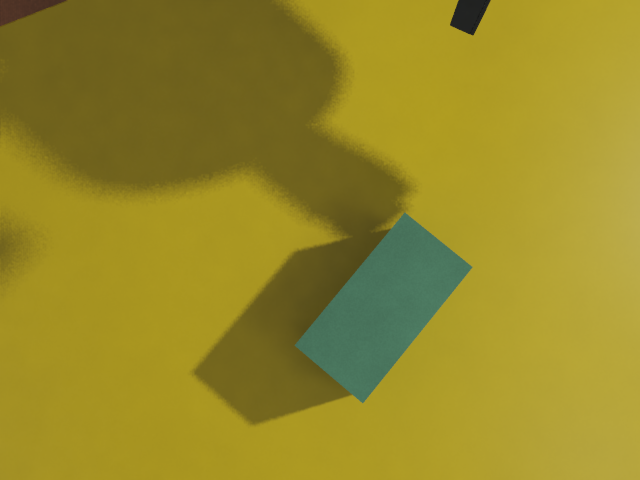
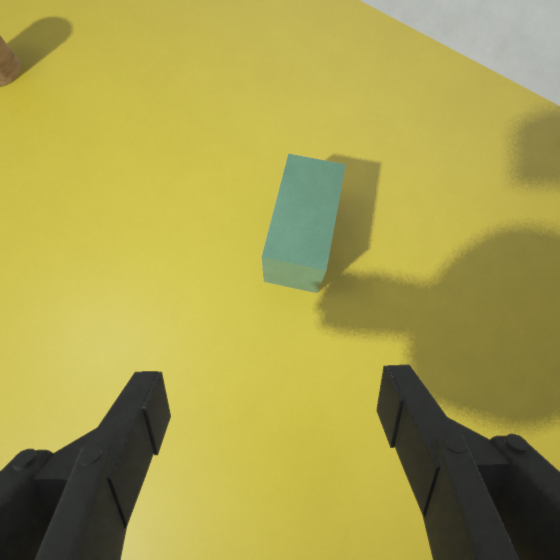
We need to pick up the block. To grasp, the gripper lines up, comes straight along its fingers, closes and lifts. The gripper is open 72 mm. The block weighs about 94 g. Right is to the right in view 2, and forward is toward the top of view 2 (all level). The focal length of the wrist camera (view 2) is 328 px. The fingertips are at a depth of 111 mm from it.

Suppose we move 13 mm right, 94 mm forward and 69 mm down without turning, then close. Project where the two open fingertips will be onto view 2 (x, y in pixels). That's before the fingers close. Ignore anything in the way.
(238, 238) and (351, 236)

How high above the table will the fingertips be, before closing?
18 mm

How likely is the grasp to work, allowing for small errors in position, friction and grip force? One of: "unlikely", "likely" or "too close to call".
likely
